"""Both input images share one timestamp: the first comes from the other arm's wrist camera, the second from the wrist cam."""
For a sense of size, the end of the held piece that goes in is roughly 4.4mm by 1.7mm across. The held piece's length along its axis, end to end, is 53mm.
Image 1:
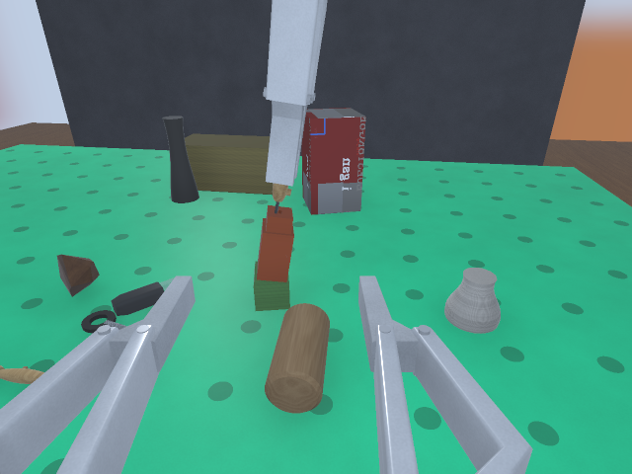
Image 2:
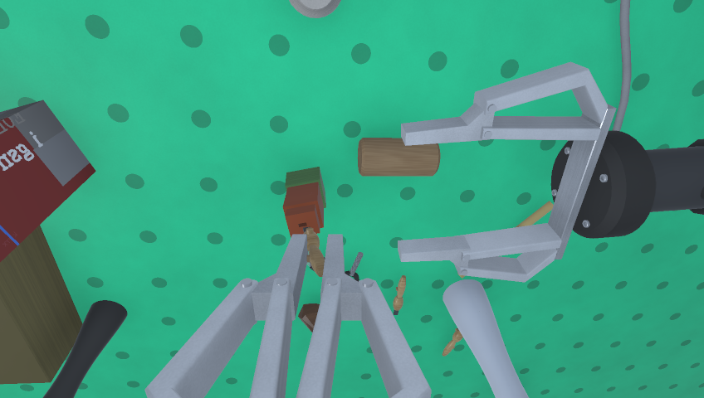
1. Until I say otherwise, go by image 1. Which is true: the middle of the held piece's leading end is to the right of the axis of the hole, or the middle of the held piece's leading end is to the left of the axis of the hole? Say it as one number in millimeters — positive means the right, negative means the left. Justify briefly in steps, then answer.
Leading end at (276, 211), hole at (280, 212)
Gap along the axis ≈ 0.6 mm
Pushed straight in, it lands at (276, 212)
Its miss has a component of 4.0 px to the left
Scale that way ≈ 1.61 px/mm
Offset = 4.0 / 1.61 = 2.5 mm
Final answer: -2.5

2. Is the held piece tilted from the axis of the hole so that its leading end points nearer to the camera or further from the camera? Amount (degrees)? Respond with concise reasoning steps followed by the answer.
Leading end at (276, 211)
10 mm back along its center line: (278, 198)
If it were straight, that would be at (278, 196)
The difference has a component of 1.1 px nearer to the camera
At about 0.57 px/mm, that's 1.1 / 0.57 = 1.9 mm
Its tail end leans asin(1.9 / 10) = 11° that way, so its leading end points further from the camera
Final answer: 11 deg further

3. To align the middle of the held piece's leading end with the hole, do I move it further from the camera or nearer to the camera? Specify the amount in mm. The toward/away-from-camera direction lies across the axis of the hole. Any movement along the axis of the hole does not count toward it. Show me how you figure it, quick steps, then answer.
Image 1: leading end at (276, 211), hole at (280, 212)
Image 2: leading end at (306, 228), hole at (302, 224)
Let g be the gap along the axis, d the offset away from image 1's camera, and s the offset to the right in image 1
s ≈ -2.5 mm
In image 1 it looks -0.3 mm out along the axis: 0.92 g + 0.38 d = -0.3
In image 2 it looks 2.6 mm across the axis (right is positive): -0.97 d - 0.25 s = 2.6
Solving: g = 0.5 mm, d = -2.0 mm
Final answer: 2.0 mm further
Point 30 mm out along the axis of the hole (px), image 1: (286, 165)
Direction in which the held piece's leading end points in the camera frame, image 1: [-0.20, 0.79, 0.58]
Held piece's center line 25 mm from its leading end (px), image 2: (312, 247)
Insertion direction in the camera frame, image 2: [-0.08, -0.39, 0.92]
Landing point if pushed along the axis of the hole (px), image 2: (306, 228)

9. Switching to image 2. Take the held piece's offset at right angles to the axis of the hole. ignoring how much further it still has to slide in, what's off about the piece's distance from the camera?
it's too far

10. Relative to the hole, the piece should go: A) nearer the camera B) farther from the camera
A
